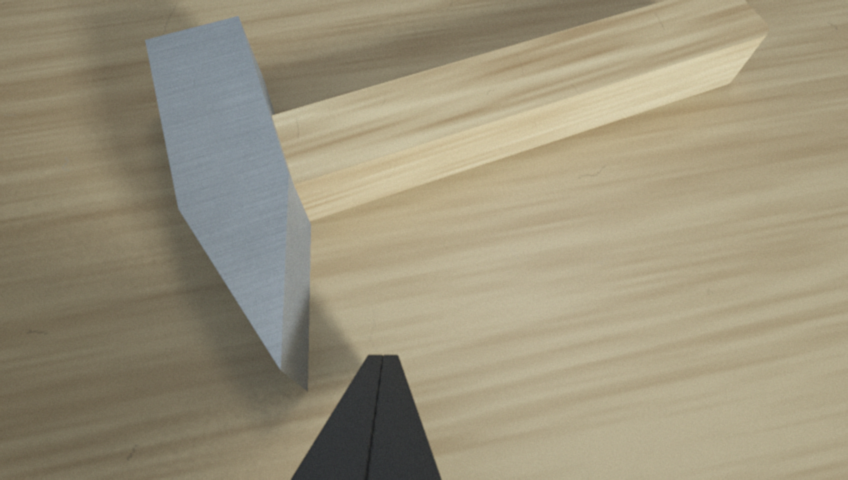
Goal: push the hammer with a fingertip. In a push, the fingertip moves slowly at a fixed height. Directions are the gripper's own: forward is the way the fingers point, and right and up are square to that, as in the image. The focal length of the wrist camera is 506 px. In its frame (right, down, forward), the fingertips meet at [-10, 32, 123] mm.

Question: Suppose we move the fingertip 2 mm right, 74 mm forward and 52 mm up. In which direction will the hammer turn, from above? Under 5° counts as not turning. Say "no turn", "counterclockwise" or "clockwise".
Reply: counterclockwise

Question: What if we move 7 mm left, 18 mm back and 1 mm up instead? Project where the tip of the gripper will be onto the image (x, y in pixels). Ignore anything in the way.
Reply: [345, 430]
